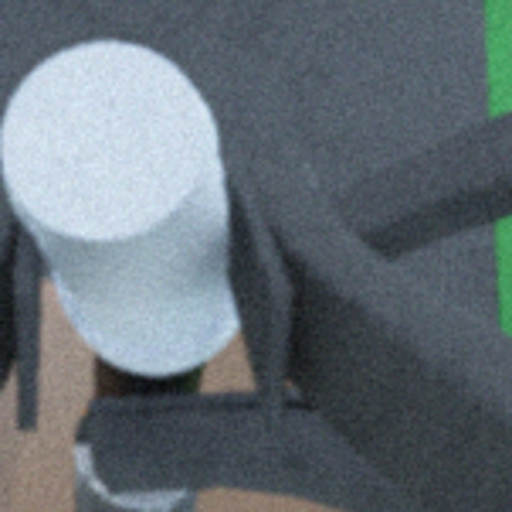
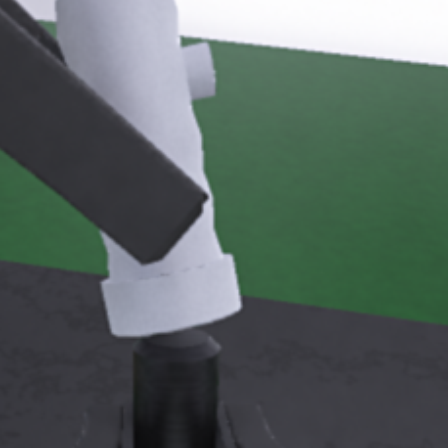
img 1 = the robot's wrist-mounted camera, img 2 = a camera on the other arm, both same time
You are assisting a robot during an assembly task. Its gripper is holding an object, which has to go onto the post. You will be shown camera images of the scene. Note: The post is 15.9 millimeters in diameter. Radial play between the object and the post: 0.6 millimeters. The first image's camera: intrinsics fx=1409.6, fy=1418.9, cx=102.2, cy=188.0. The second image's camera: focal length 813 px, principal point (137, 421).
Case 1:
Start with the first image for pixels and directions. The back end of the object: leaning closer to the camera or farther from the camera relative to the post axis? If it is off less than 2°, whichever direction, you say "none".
Closer
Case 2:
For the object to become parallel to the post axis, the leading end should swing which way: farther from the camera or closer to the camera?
Closer
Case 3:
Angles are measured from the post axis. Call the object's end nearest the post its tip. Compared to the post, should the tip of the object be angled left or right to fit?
Left.
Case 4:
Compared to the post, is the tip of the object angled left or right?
Right.
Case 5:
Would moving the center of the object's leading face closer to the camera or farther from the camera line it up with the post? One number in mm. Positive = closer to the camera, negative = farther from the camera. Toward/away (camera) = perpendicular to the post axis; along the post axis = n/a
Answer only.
0
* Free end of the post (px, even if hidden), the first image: (156, 291)
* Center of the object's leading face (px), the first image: (157, 282)
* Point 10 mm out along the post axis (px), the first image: (160, 256)
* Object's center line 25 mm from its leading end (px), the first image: (136, 228)
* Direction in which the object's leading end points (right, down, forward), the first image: [0.13, 0.30, 0.95]
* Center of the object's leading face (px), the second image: (176, 320)
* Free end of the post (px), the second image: (176, 336)
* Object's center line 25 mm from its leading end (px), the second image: (148, 178)
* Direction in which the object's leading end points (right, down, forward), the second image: [0.21, 0.95, 0.25]
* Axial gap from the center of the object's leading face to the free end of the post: 3 mm
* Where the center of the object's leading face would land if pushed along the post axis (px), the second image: (176, 336)
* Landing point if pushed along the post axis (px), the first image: (156, 292)
